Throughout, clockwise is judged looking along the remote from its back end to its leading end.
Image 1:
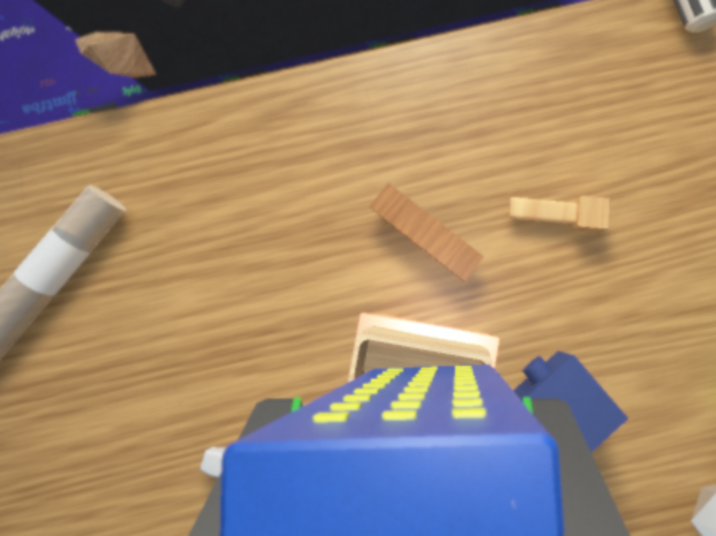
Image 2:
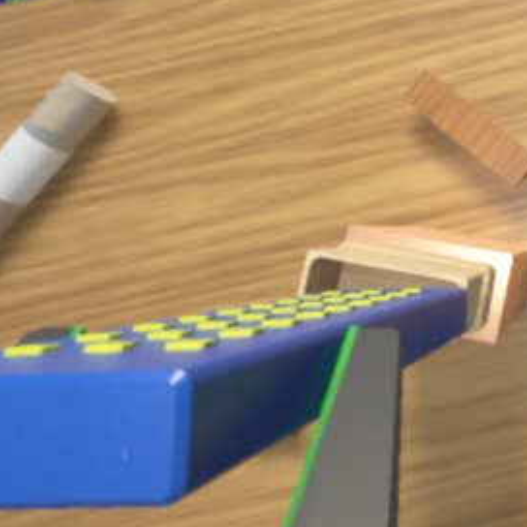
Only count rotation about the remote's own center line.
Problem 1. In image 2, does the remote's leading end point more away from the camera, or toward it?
Away
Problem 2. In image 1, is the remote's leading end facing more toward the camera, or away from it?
Away
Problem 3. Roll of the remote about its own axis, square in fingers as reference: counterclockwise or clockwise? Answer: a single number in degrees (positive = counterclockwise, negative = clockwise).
2.2
